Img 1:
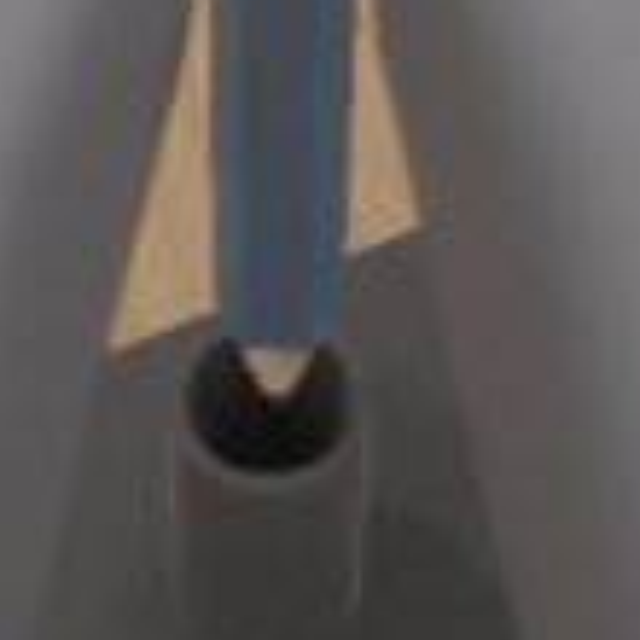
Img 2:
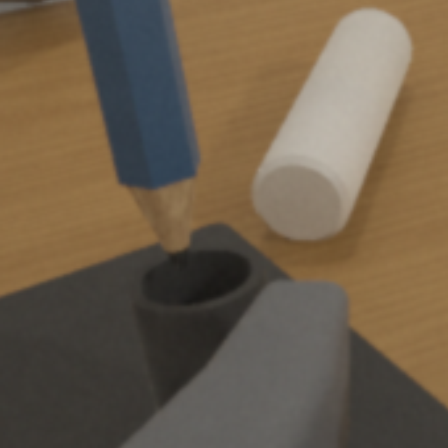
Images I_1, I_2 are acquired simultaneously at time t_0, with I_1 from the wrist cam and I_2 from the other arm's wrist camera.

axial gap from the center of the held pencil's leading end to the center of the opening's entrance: 2 mm
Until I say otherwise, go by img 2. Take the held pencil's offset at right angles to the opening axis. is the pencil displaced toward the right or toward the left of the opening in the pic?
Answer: toward the left
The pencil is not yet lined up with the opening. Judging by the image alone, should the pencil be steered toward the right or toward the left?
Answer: Toward the right
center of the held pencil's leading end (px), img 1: (277, 401)
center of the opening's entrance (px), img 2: (196, 276)
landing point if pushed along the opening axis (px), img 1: (277, 413)
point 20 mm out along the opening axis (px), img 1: (270, 237)
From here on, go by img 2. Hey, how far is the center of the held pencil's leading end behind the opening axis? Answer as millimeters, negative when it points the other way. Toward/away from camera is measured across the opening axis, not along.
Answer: 0
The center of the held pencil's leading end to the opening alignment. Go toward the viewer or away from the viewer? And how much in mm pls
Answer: 0 mm
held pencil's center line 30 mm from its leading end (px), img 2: (128, 23)
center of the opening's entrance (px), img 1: (269, 398)
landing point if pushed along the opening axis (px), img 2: (184, 280)
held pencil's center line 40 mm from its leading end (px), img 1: (282, 48)
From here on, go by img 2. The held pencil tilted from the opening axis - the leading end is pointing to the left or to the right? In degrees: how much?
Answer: left, 0.2 deg
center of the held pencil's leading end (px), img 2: (181, 268)
